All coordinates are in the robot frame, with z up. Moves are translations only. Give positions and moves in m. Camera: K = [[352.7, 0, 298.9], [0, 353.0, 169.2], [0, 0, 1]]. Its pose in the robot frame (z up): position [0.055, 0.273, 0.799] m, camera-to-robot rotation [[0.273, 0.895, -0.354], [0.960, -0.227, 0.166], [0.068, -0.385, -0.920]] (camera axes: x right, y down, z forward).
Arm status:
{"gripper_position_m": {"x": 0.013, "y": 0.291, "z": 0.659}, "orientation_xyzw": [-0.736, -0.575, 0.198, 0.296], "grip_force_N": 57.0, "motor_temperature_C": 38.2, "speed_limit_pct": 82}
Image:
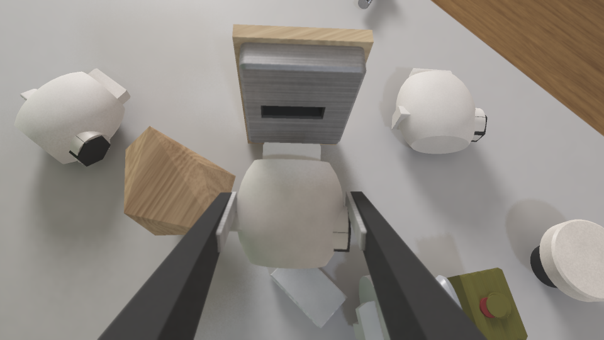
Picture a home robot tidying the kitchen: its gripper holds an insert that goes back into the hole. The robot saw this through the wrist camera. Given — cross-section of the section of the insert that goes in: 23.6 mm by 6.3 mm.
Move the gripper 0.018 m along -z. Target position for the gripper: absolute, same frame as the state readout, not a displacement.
{"x": 0.013, "y": 0.291, "z": 0.641}
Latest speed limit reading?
82%
